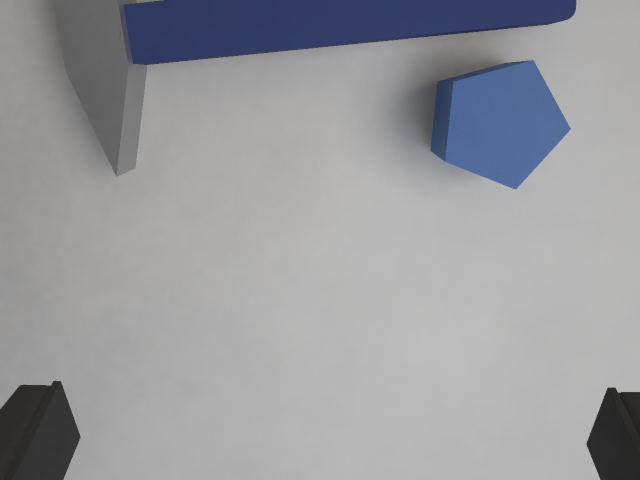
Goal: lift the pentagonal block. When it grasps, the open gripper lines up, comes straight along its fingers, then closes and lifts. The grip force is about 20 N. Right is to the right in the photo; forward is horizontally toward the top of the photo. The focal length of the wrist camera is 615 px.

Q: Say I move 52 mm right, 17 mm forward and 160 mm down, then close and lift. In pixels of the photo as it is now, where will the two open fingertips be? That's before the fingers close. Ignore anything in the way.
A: [349, 173] and [567, 174]

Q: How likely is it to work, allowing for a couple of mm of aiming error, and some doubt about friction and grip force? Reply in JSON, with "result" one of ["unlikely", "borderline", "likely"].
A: {"result": "unlikely"}

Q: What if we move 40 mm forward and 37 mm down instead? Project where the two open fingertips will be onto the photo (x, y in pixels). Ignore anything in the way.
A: [123, 150] and [545, 152]
